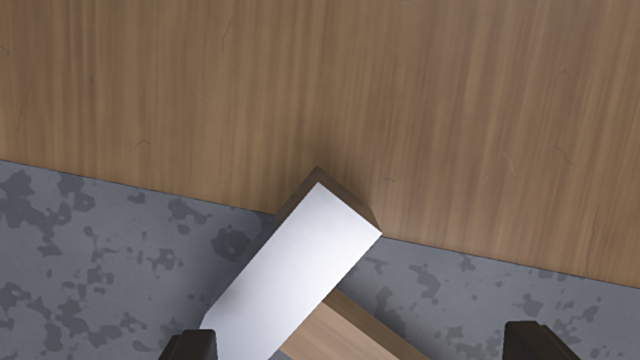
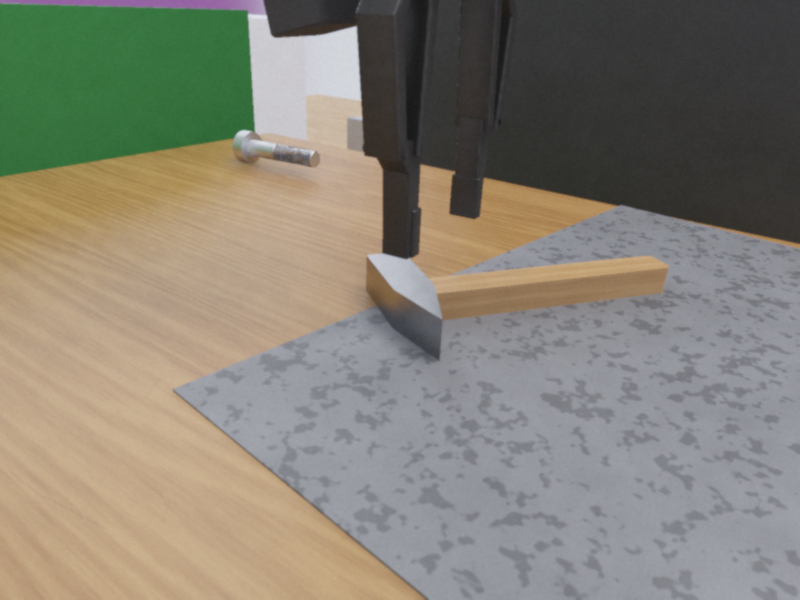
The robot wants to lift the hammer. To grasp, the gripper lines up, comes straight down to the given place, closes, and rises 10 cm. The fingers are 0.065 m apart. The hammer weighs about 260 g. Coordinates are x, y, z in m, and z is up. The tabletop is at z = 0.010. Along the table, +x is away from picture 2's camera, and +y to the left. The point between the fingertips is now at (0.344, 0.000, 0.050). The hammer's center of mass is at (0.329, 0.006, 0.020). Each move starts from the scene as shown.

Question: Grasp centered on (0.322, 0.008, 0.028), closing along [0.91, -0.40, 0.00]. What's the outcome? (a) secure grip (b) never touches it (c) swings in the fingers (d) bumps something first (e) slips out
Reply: a

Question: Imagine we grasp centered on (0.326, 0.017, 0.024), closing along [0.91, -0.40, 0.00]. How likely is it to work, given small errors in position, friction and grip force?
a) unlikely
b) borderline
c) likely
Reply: b

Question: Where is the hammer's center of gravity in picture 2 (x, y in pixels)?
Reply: (420, 294)

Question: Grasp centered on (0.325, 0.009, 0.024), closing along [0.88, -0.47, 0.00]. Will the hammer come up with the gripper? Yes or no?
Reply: Yes

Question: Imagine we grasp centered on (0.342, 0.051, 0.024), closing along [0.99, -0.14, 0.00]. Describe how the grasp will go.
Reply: The fingers miss it, and close on air.

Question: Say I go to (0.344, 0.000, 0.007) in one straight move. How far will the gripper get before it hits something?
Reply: About 0.019 m

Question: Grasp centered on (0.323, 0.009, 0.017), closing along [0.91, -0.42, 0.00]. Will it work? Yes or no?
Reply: Yes
